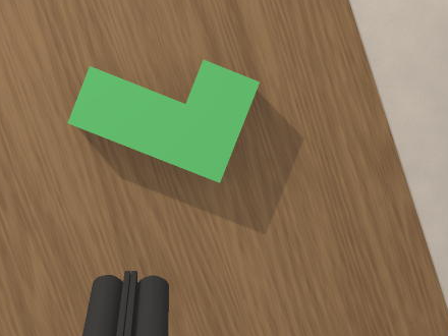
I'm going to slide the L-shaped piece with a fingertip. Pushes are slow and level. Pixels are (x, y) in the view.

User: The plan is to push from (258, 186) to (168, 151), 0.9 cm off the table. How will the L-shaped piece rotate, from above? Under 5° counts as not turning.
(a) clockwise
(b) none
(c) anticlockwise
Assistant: a
